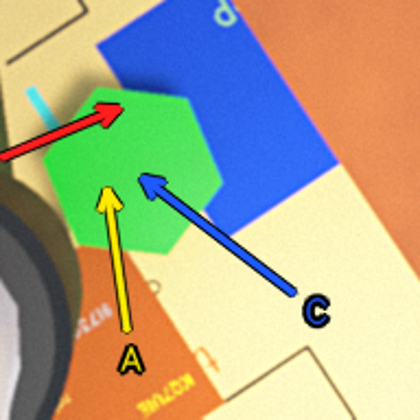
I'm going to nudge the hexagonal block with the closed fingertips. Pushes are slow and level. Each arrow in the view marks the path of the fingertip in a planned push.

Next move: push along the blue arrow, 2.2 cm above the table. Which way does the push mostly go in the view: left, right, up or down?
left

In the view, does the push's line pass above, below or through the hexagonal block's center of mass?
Through it

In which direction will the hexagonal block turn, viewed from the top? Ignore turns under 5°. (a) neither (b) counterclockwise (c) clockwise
a
